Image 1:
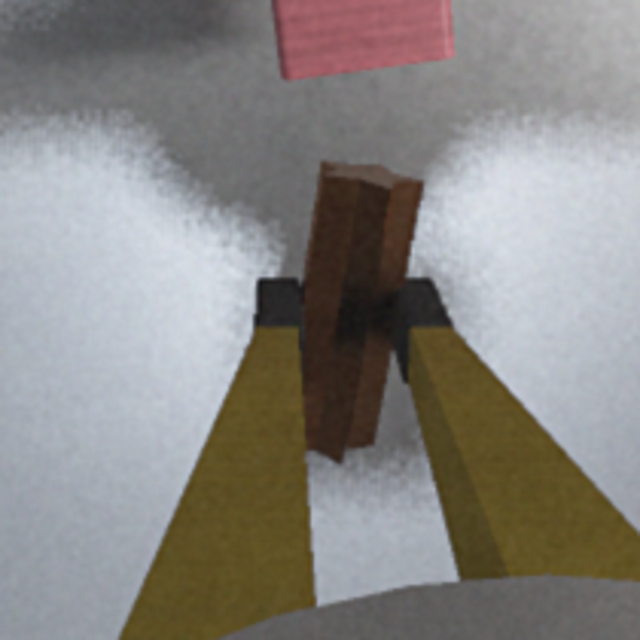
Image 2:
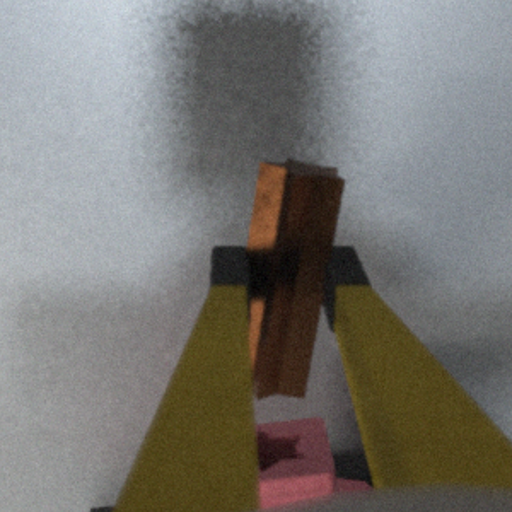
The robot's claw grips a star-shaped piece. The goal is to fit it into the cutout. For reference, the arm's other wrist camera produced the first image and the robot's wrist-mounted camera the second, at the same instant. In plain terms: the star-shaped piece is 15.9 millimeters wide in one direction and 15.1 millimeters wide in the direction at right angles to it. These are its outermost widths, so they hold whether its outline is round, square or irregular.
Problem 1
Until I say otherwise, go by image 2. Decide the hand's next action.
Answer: Swing the star-shaped piece's back end 15.7° to the left, pivoting on its tip. Move the star-shaped piece 0.9 mm to the left and 1.7 mm further from the camera. Then guide it straight in.
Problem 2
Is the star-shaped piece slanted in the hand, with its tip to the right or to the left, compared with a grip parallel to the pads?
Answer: left
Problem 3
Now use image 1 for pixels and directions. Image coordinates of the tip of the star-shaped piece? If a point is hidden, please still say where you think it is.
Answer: (368, 173)
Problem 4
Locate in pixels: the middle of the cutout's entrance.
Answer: (362, 60)
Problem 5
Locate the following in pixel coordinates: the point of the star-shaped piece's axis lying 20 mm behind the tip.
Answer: (346, 301)
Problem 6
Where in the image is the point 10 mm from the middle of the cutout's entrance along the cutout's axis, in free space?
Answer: (369, 130)
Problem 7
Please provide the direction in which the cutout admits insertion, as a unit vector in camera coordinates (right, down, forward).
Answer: [-0.13, -0.94, -0.32]
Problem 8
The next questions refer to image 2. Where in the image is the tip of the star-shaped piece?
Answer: (268, 383)
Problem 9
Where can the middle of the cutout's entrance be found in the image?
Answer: (272, 449)
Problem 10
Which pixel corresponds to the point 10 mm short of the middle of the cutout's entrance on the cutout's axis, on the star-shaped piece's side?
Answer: (266, 406)
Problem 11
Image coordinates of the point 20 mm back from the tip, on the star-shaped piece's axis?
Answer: (284, 289)
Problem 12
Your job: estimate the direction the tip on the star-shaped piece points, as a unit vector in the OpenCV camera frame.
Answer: [-0.14, 0.94, 0.32]
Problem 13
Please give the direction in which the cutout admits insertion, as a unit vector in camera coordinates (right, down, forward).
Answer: [0.13, 0.93, 0.33]
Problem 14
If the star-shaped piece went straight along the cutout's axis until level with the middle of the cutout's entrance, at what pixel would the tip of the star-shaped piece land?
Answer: (277, 453)
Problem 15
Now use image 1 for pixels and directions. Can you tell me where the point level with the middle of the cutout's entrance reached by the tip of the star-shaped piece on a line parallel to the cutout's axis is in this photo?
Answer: (356, 62)
